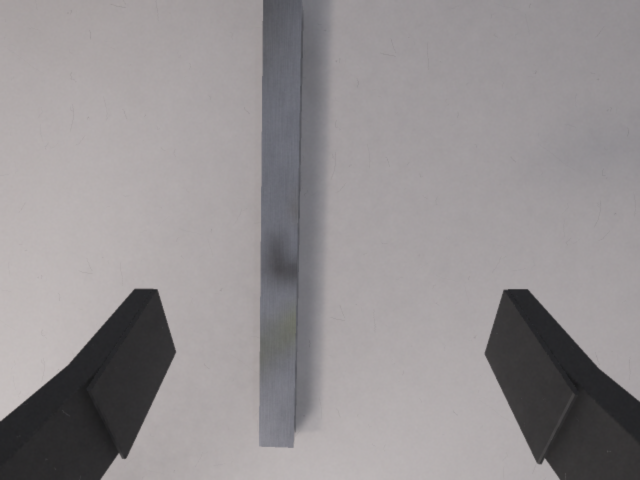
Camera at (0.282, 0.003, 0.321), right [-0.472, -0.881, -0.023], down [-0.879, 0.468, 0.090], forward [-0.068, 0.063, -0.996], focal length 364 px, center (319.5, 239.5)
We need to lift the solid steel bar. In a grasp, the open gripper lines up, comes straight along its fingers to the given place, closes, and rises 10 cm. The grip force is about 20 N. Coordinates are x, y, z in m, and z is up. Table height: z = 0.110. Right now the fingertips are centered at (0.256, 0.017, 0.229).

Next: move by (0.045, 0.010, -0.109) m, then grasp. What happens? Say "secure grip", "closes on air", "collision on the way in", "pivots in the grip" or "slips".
secure grip
